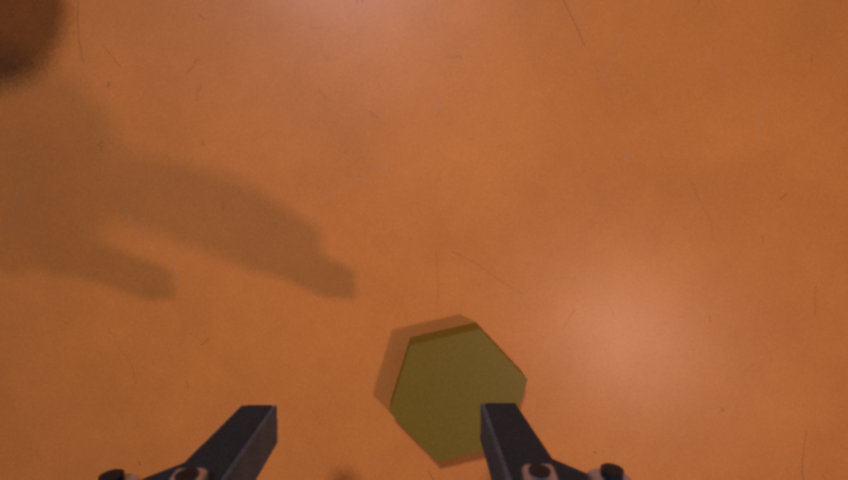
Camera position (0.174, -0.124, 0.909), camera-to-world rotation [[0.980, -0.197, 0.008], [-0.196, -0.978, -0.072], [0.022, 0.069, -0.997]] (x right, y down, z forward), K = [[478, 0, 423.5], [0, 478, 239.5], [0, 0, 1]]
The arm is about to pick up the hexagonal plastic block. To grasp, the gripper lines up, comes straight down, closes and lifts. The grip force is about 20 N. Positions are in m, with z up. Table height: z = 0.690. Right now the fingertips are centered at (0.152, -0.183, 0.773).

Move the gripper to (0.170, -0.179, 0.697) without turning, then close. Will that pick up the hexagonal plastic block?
No

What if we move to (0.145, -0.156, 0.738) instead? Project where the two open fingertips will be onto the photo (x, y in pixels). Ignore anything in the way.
(268, 311) and (433, 310)

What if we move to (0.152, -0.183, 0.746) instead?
(299, 387) and (469, 386)
